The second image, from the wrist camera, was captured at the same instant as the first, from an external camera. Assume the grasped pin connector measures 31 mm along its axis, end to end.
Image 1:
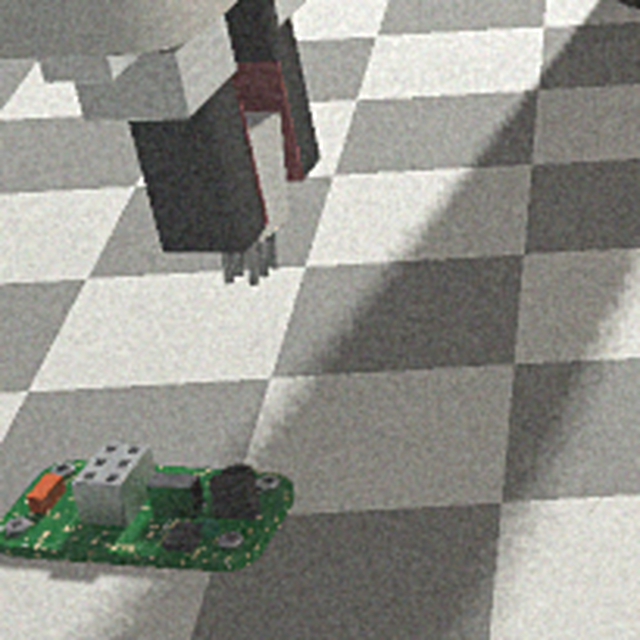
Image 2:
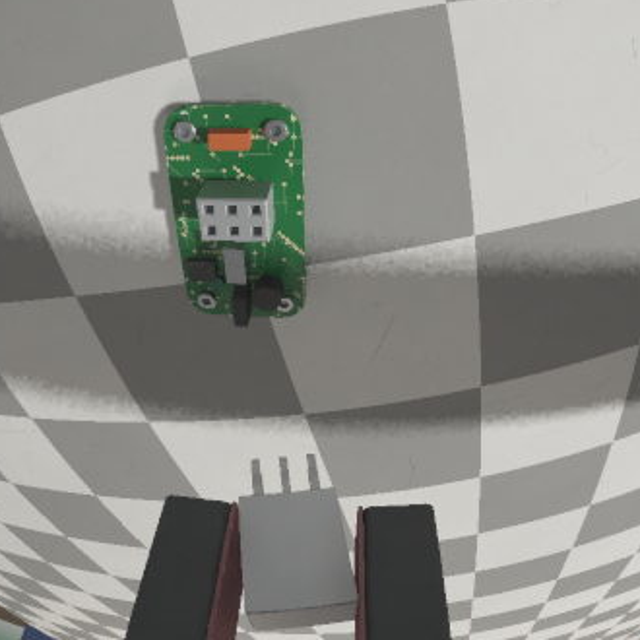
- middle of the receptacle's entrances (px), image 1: x=110, y=462
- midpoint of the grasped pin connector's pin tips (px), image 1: x=252, y=275
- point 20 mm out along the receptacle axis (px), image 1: x=90, y=379
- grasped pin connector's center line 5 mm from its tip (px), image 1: x=249, y=251
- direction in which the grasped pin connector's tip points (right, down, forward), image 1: [0.01, 0.93, 0.36]
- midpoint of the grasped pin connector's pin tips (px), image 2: x=283, y=466
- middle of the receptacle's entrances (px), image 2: x=232, y=221
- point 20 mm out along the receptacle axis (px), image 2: x=212, y=273
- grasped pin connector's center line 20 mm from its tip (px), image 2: x=295, y=559
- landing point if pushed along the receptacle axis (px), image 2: x=297, y=337
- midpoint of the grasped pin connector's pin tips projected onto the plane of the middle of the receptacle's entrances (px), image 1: x=282, y=437
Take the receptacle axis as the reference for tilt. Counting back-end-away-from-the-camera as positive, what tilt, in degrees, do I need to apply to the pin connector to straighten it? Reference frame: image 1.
-9 degrees
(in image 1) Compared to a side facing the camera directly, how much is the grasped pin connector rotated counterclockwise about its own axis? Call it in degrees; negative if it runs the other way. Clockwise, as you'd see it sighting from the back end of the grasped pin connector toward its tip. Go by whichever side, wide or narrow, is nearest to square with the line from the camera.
-24
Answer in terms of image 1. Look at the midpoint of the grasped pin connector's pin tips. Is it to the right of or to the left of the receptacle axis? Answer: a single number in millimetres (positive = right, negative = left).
34.3
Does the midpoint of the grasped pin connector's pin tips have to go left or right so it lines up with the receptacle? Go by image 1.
left
